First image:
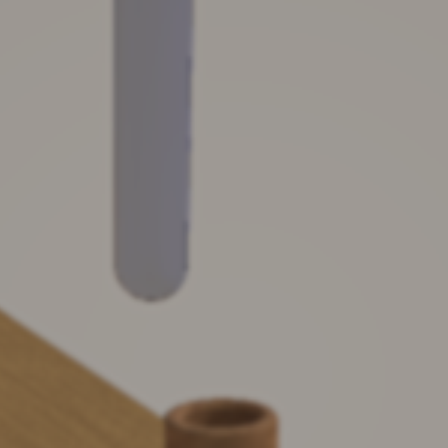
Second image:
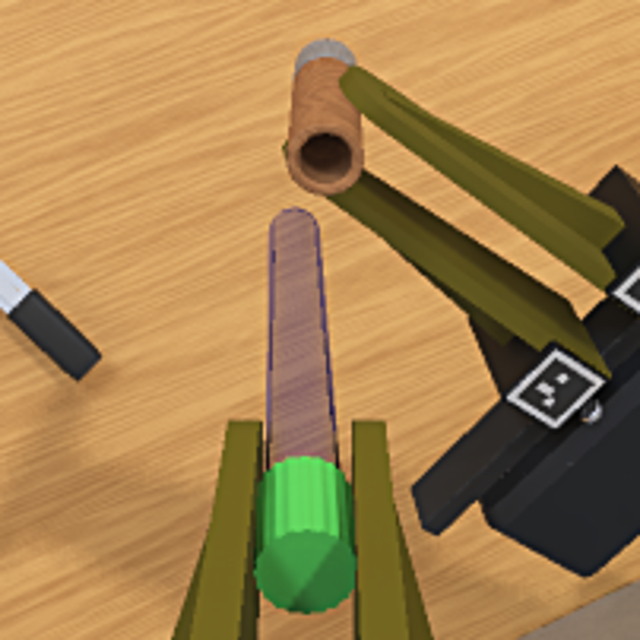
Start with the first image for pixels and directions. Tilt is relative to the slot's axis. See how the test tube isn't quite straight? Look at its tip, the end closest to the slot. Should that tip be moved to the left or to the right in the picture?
Right
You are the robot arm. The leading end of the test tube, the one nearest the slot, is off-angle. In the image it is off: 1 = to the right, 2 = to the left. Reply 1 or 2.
2
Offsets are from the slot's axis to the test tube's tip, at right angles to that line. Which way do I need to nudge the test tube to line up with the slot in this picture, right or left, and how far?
Right, 7.9 mm
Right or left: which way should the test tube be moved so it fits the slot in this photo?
right
